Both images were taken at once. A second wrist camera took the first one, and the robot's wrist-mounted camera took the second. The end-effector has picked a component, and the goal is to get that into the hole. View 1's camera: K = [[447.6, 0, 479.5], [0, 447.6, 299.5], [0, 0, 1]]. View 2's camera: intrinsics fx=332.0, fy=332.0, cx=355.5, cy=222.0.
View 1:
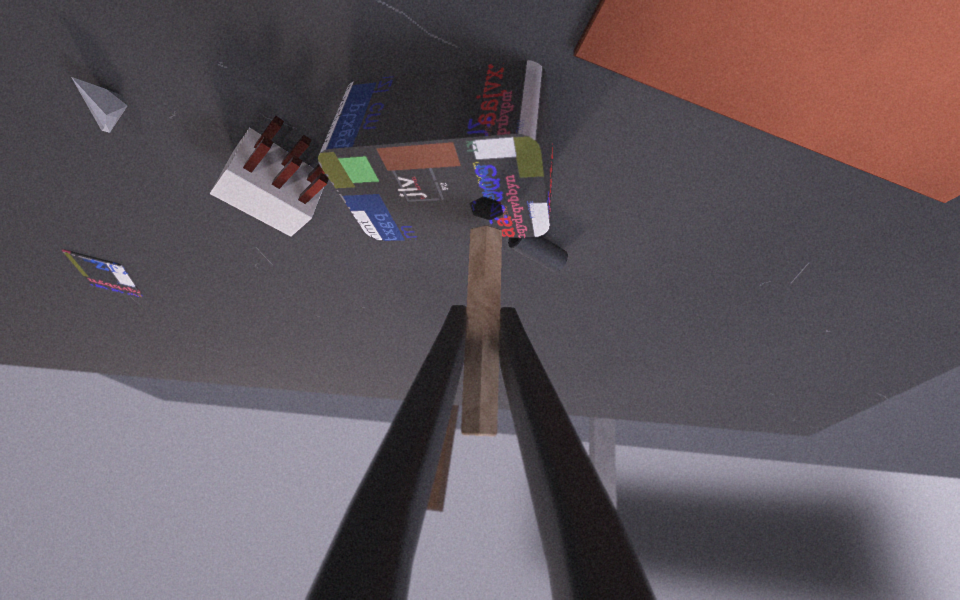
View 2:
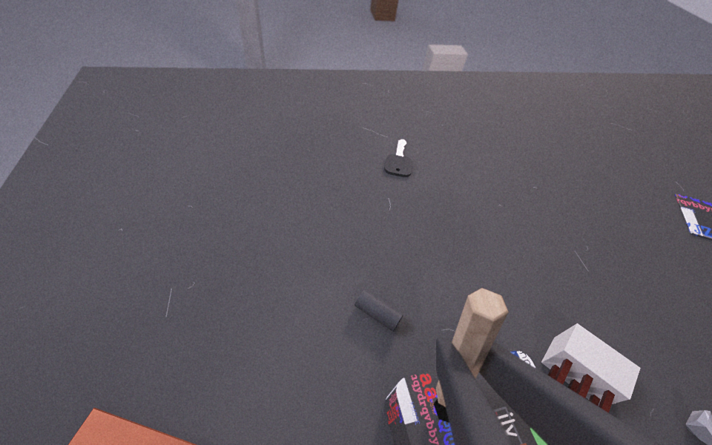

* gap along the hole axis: 7.9 mm
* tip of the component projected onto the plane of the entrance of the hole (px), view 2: [444, 399]
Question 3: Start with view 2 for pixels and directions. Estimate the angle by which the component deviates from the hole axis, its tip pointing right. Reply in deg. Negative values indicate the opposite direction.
5
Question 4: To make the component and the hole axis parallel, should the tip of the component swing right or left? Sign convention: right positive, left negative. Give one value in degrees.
-5
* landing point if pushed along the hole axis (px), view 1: [488, 215]
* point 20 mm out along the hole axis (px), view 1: [479, 253]
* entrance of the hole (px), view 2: [447, 408]
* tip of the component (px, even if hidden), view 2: [449, 396]
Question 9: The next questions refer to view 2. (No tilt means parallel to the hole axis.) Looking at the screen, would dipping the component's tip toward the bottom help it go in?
No
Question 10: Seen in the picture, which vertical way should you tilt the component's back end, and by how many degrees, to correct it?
Down, 12°
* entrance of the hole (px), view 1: [486, 208]
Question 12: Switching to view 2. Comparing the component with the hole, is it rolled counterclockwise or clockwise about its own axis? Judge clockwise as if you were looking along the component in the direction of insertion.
clockwise
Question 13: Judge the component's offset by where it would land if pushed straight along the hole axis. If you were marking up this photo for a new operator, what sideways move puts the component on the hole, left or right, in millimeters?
Right, 0.9 mm
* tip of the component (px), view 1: [486, 232]
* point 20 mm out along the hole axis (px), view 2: [461, 399]
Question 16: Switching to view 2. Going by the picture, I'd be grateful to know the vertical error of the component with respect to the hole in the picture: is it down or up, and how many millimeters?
Up, 3.7 mm
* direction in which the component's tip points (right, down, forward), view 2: [0.00, 0.77, 0.64]
